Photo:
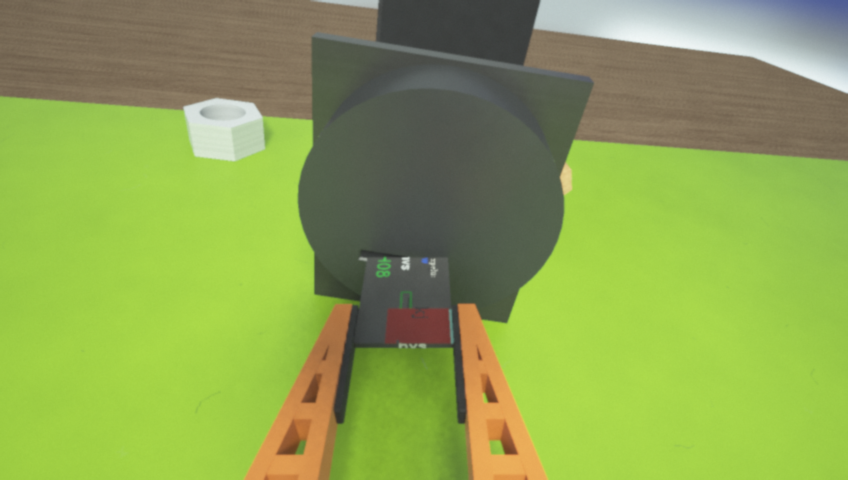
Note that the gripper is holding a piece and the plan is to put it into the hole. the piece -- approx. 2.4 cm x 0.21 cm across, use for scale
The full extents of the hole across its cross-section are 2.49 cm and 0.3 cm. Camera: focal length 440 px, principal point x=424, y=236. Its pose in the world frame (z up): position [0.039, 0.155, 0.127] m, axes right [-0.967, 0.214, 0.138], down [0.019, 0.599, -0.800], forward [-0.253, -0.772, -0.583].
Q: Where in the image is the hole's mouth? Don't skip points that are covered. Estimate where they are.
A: x=400, y=260
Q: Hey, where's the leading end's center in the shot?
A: x=407, y=259
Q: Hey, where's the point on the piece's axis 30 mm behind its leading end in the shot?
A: x=404, y=339
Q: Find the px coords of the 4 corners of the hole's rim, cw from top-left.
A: x=360, y=250, x=441, y=263, x=439, y=270, x=359, y=258
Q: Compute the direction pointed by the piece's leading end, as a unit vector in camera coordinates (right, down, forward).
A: [0.00, -0.60, 0.80]
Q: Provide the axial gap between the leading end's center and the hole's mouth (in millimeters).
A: 1.9 mm
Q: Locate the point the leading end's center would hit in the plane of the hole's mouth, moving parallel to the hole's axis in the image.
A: x=408, y=256
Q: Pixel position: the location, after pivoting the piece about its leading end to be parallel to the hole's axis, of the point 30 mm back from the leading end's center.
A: x=395, y=336
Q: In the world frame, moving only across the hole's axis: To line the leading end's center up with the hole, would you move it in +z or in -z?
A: -z
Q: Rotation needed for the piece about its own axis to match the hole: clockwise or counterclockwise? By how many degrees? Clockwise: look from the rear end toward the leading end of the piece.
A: clockwise, 8 deg
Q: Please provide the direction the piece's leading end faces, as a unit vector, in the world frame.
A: [-0.21, -0.98, 0.02]
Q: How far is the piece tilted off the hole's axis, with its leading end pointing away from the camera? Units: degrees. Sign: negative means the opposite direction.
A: -1
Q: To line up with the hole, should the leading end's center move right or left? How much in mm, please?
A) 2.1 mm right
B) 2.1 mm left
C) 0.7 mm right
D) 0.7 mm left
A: B
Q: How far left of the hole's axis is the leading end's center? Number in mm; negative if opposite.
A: -2.1
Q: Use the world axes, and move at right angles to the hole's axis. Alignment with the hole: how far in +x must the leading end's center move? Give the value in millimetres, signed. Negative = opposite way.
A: 2.0
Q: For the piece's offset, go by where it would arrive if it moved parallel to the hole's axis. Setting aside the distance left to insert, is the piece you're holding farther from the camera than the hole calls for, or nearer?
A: Nearer
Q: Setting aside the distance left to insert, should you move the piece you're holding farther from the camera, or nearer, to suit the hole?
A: Farther
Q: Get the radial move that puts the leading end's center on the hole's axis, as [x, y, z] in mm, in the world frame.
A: [2.0, -0.6, -2.3]
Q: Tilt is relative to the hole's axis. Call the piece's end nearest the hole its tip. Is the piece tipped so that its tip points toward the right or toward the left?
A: Its tip points toward the left.
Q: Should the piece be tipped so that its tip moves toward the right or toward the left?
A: Its tip should move toward the right.
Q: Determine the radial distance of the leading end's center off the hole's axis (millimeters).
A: 3.1 mm
